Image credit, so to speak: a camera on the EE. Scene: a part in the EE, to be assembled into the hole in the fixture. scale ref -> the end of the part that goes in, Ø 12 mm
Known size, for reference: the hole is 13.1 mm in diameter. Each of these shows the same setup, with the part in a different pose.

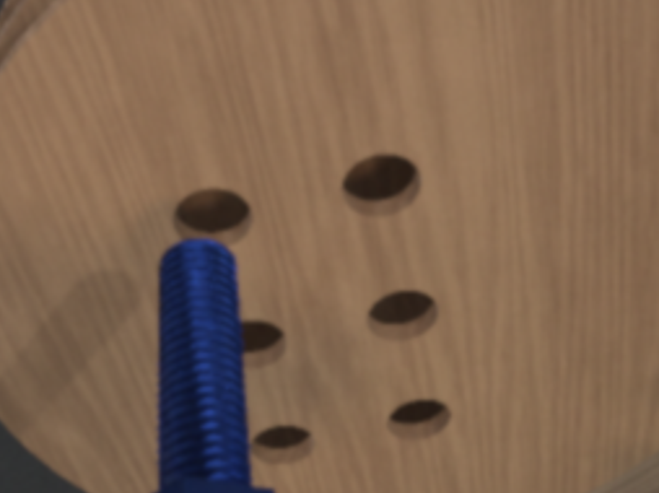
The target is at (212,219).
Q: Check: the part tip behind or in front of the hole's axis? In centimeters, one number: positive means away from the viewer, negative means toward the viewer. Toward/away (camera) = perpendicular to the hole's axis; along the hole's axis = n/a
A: -0.5
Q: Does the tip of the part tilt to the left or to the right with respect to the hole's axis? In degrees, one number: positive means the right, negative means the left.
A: 0
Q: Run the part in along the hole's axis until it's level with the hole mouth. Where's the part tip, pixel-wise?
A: (195,197)

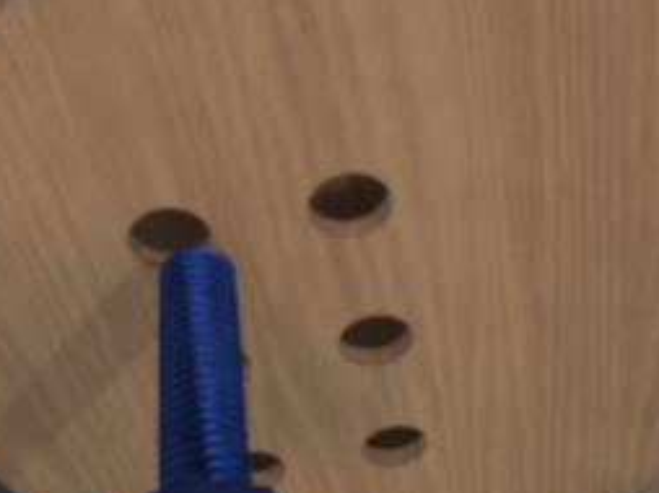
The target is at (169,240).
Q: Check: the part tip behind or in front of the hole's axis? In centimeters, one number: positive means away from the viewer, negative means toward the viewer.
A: 0.1
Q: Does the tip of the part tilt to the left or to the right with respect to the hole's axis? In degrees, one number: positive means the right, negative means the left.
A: -1
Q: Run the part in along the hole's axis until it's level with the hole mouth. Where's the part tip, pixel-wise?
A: (197,247)

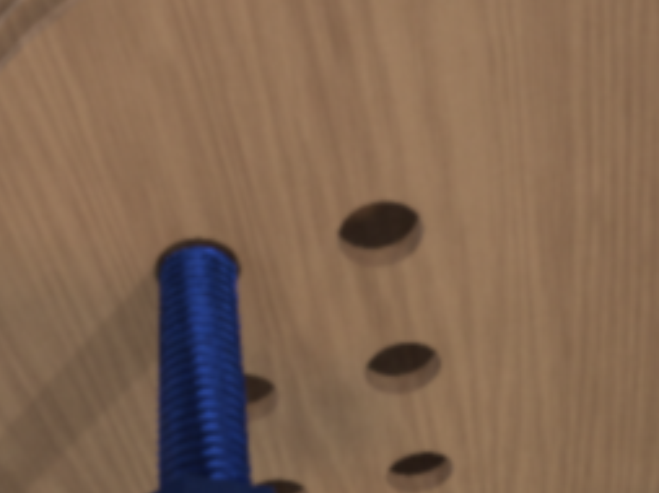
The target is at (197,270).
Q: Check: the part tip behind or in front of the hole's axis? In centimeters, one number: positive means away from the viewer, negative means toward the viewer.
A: 0.0
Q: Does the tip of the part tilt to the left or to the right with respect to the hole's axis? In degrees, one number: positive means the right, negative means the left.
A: 0
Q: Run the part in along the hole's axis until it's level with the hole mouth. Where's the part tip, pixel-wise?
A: (197,270)

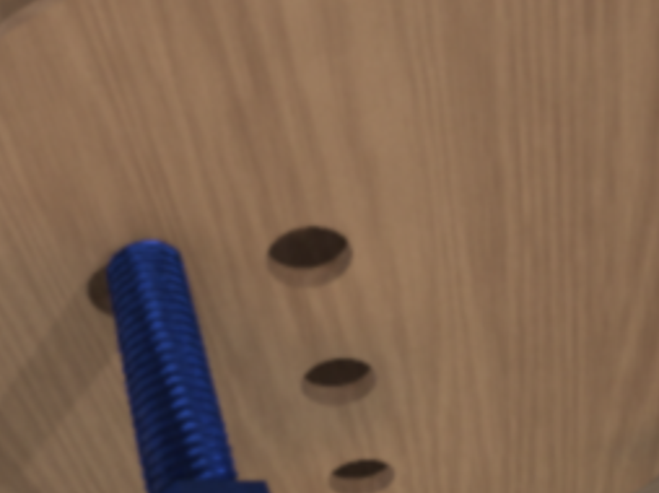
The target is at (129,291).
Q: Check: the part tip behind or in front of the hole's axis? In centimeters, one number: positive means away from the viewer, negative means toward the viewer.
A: -0.6
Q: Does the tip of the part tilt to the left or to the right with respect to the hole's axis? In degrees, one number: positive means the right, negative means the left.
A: -9
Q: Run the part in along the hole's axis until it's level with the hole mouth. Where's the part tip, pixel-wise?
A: (144,261)

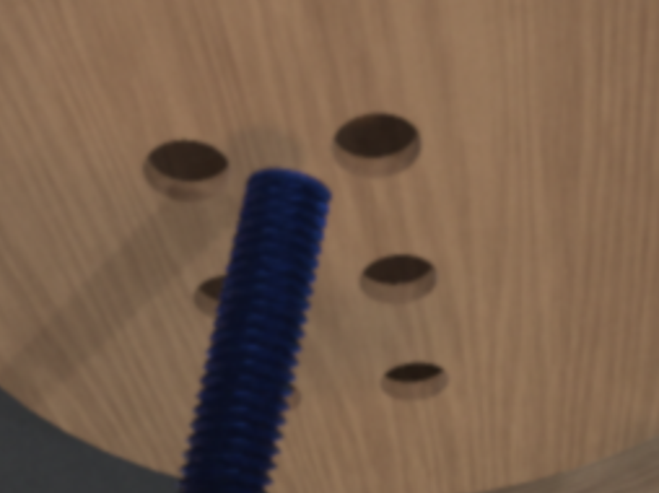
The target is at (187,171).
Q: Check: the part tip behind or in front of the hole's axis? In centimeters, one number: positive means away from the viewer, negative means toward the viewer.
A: -1.0
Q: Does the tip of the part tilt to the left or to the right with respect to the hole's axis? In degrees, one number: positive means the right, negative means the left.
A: 10
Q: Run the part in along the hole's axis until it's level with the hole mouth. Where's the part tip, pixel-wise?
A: (289,127)

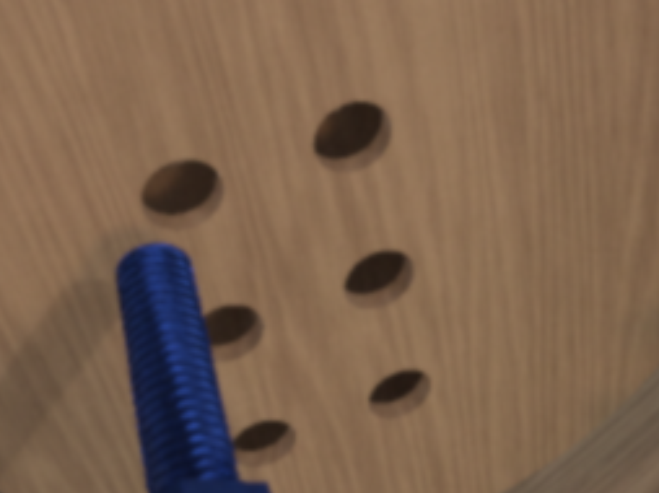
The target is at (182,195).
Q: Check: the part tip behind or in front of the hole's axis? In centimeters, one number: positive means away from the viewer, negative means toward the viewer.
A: 0.4
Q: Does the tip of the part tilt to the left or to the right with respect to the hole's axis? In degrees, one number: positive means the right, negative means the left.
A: 5
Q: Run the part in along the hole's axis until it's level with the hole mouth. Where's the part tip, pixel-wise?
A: (142,233)

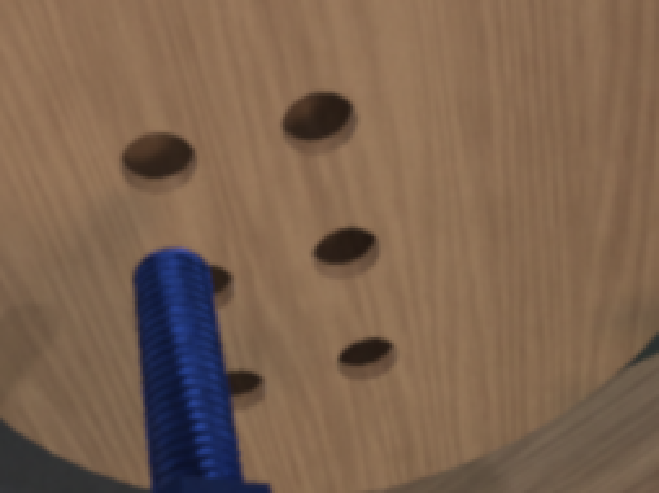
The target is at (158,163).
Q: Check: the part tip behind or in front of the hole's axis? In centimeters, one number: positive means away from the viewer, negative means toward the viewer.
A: 0.0
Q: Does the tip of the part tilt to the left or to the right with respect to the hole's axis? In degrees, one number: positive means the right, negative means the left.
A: 0
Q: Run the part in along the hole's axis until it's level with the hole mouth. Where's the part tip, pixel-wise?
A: (159,165)

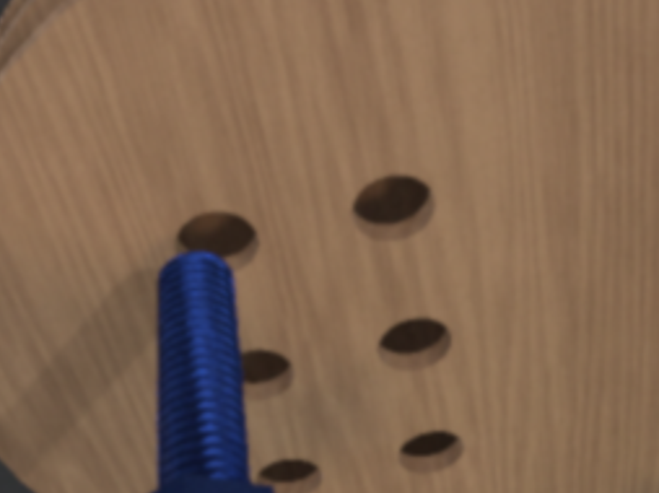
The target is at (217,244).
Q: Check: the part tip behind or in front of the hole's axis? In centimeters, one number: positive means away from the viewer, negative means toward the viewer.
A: 0.0
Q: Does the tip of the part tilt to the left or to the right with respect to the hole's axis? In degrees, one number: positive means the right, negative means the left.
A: 0
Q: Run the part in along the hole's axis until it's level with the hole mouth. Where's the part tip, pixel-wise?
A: (194,247)
